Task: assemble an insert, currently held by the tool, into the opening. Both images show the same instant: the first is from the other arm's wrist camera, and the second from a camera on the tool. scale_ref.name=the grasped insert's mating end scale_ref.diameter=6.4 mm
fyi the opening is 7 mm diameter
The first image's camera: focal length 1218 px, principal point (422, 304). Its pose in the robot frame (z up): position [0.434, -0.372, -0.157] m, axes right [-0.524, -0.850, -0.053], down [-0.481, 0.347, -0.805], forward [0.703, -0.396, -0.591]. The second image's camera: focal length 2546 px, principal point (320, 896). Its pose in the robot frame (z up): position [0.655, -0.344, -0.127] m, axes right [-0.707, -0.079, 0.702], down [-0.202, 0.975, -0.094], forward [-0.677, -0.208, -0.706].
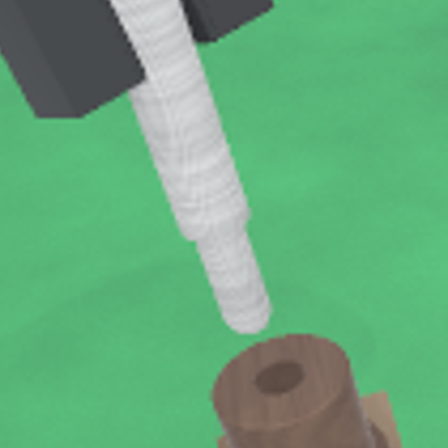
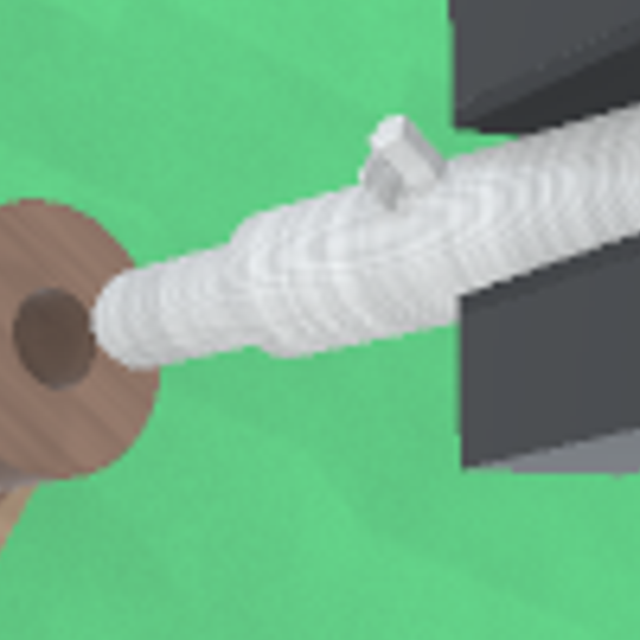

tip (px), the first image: (251, 323)
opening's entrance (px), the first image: (279, 377)
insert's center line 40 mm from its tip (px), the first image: (155, 51)
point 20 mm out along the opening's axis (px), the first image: (239, 261)
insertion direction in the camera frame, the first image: [0.18, 0.78, 0.60]
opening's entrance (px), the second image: (55, 338)
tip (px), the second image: (119, 324)
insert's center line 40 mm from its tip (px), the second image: (554, 216)
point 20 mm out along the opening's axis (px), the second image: (235, 293)
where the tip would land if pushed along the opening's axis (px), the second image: (39, 344)
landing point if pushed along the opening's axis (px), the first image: (270, 376)

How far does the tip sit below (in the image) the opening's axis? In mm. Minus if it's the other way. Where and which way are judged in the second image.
0

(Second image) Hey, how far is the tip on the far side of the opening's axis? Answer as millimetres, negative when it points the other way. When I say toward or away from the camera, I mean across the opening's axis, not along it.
-1

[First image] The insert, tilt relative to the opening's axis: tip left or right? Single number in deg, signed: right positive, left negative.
0.0
